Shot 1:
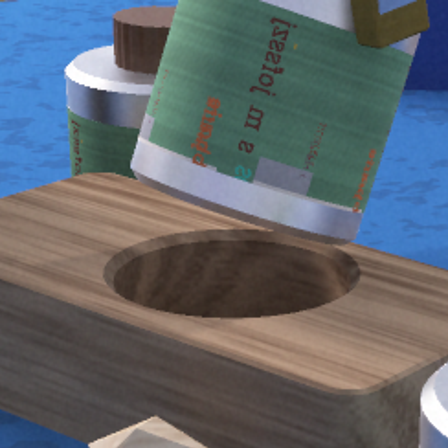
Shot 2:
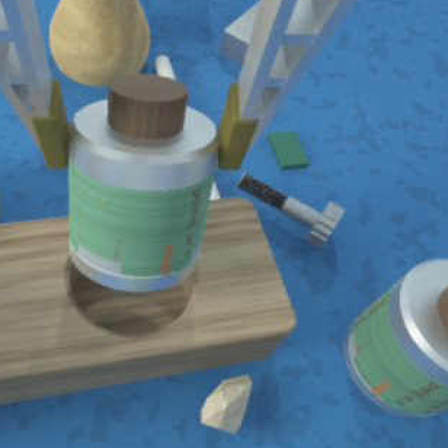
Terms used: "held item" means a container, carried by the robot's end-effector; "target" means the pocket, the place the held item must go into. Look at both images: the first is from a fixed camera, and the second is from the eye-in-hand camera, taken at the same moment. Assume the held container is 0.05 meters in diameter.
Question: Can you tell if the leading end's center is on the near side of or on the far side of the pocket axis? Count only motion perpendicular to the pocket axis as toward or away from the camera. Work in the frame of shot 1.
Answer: far side
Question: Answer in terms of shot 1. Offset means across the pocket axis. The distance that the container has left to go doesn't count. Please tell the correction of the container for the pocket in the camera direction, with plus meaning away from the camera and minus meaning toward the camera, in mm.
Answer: -1.7 mm
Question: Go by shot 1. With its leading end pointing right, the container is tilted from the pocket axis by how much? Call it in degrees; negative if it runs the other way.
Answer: -18
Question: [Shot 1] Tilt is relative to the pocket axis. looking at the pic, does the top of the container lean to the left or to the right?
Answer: right
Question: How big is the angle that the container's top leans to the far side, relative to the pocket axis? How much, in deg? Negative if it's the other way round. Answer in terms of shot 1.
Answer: 13
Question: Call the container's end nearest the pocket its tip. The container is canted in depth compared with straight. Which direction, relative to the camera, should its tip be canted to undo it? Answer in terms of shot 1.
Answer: Away from the camera
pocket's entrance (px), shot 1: [233, 270]
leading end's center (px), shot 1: [241, 211]
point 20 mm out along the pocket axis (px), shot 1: [231, 181]
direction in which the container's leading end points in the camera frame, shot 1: [-0.32, 0.93, 0.16]
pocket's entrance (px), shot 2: [132, 274]
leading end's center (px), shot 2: [134, 252]
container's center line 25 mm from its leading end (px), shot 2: [139, 197]
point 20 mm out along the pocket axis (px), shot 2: [135, 249]
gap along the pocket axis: 13.0 mm
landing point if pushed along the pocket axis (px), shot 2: [132, 268]
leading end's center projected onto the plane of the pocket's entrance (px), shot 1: [242, 268]
